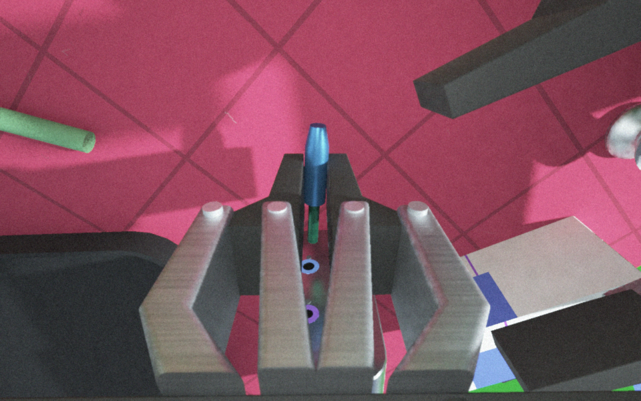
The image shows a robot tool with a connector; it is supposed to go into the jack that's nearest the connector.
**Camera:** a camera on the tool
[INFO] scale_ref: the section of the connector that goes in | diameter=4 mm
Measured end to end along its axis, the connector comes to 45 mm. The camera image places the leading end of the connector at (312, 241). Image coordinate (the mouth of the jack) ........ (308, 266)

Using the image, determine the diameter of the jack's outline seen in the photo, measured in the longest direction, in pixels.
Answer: 12 px

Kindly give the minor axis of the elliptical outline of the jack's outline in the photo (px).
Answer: 8 px

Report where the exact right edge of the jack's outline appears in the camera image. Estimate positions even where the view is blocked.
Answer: (314, 265)

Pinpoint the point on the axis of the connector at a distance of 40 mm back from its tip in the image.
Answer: (317, 141)

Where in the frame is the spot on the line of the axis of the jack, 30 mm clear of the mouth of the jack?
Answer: (304, 199)

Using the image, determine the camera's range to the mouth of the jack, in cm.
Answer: 13.3 cm

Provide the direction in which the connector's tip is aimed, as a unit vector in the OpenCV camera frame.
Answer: [-0.05, 0.86, 0.51]

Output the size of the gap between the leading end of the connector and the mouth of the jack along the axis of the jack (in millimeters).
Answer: 10.1 mm

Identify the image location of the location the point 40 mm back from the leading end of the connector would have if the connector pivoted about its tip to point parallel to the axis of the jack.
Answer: (307, 141)

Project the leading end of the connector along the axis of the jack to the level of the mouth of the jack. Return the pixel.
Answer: (313, 262)

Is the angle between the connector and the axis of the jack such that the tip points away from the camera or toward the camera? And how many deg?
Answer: away, 0.5 degrees

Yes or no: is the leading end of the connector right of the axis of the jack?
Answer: yes

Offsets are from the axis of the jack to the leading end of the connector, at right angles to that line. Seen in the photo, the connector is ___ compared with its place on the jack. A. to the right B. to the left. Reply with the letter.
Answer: A

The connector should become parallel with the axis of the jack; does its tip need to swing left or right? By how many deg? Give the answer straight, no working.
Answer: right, 4.5 degrees

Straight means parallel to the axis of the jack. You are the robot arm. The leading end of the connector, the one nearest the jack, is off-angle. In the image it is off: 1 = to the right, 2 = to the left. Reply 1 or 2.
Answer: 2

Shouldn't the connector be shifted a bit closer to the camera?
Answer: Yes
